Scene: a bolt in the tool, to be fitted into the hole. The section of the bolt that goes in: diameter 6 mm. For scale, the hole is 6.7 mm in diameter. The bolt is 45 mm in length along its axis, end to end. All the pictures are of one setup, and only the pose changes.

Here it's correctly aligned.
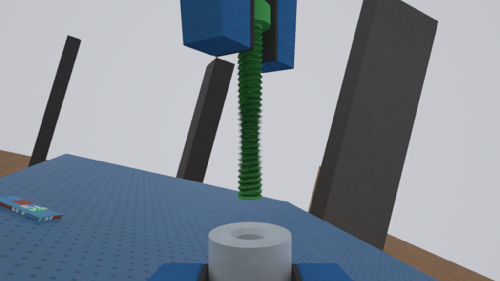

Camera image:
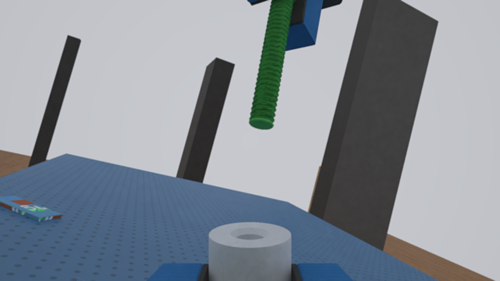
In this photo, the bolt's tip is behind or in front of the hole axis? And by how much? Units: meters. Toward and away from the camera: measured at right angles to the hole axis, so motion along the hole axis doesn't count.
in front, 0.001 m

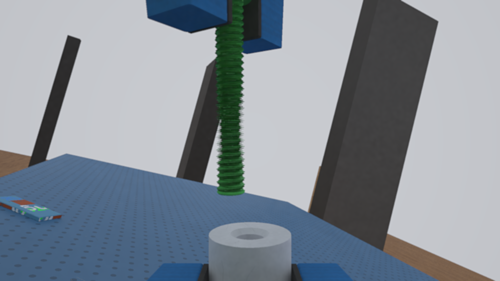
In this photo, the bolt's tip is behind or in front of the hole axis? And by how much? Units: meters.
in front, 0.007 m

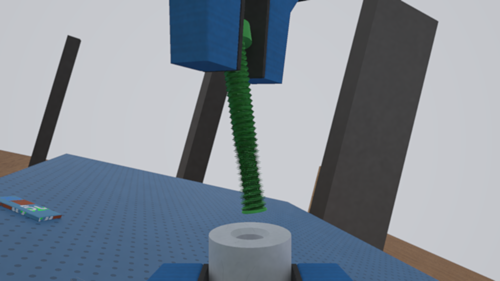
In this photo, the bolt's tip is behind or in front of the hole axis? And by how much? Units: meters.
in front, 0.002 m

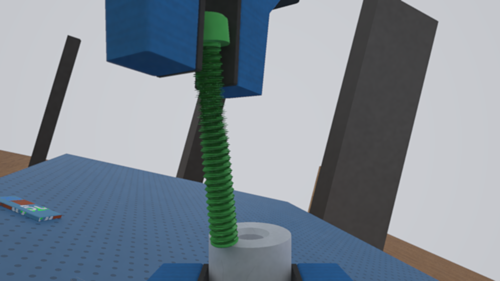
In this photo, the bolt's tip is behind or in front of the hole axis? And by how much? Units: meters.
in front, 0.007 m

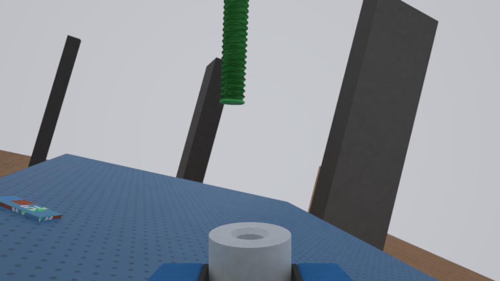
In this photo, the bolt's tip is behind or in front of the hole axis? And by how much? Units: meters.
in front, 0.001 m

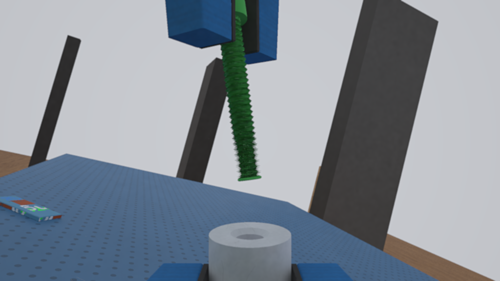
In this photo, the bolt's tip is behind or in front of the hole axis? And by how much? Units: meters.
behind, 0.002 m
